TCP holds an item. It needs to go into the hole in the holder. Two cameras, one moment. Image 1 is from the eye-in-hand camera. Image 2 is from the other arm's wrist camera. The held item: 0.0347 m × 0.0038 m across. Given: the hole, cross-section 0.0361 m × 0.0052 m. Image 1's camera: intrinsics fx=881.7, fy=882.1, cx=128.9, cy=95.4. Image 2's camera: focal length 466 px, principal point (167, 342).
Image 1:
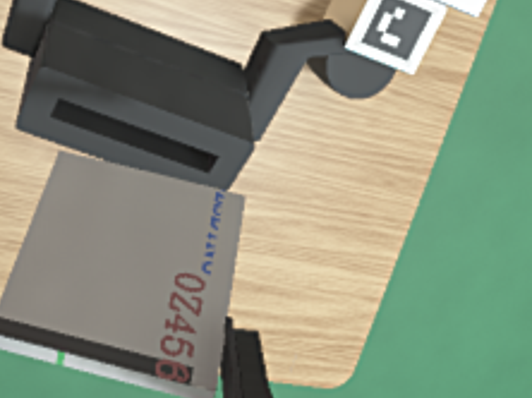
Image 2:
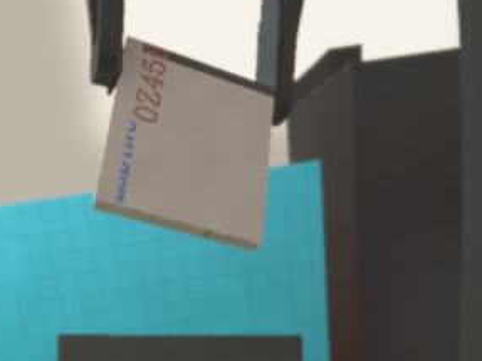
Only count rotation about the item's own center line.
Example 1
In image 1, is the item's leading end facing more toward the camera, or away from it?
away
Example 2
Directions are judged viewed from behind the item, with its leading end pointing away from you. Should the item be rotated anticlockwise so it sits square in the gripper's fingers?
yes
